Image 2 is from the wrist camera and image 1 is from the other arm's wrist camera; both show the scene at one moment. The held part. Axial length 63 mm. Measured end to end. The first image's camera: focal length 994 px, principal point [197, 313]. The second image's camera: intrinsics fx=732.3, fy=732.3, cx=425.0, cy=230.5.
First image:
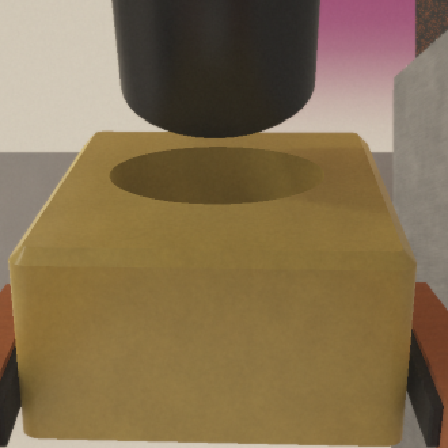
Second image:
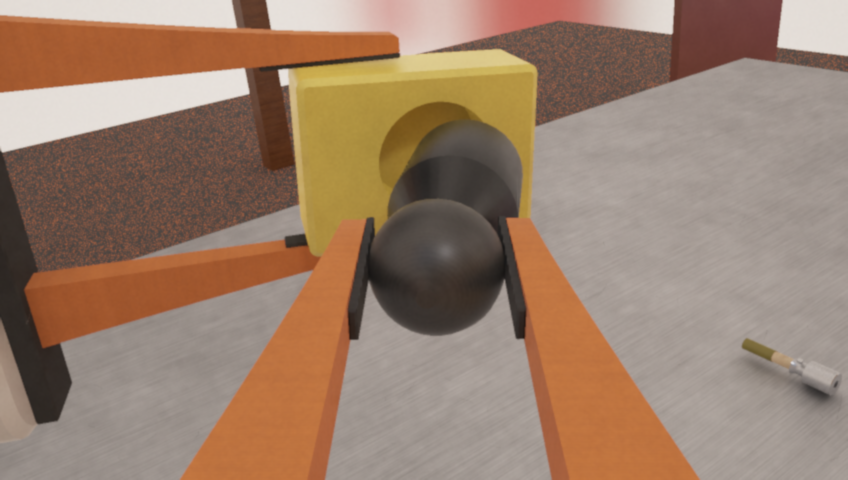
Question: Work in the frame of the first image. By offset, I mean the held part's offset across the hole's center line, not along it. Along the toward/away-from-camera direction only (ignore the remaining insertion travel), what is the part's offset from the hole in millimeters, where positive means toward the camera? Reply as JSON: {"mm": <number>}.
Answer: {"mm": -3.9}

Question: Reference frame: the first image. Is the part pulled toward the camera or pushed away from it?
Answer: pushed

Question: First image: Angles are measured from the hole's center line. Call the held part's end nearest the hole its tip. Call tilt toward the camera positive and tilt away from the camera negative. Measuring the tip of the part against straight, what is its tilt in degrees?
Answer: -23°

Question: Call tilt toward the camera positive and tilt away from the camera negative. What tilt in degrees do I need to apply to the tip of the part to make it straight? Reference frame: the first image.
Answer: +23°
